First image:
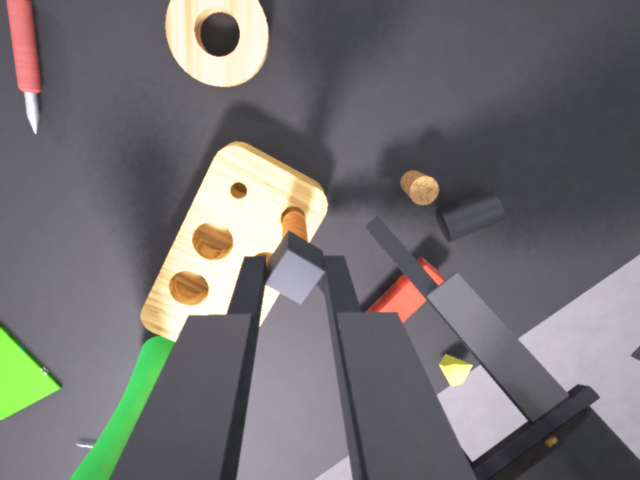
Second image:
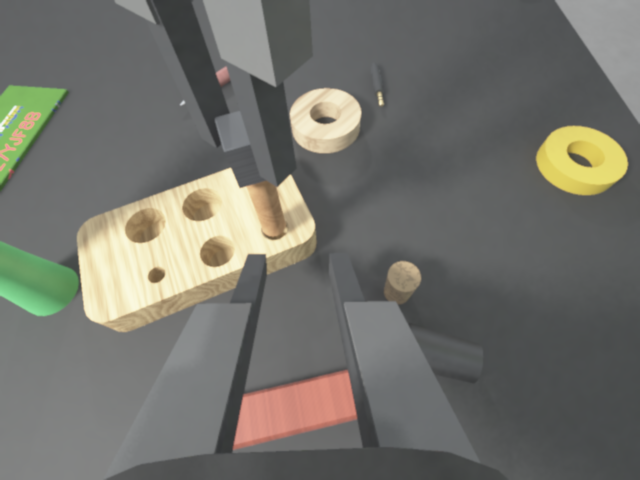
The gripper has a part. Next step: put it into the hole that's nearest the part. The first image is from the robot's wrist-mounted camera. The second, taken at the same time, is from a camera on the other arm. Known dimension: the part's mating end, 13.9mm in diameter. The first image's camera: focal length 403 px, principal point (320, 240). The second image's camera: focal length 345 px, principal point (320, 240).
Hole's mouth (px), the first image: (292, 218)
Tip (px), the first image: (294, 222)
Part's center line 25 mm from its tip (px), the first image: (294, 236)
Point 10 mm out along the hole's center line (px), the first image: (292, 223)
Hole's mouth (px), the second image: (274, 228)
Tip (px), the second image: (273, 225)
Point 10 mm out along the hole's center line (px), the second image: (272, 219)
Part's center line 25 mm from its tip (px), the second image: (266, 201)
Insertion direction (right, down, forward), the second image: [0.04, 0.46, 0.88]
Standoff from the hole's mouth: 5.4 mm
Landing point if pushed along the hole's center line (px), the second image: (275, 230)
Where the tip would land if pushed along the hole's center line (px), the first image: (294, 219)
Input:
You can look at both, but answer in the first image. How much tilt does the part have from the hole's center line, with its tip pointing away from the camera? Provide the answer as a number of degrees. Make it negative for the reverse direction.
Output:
0
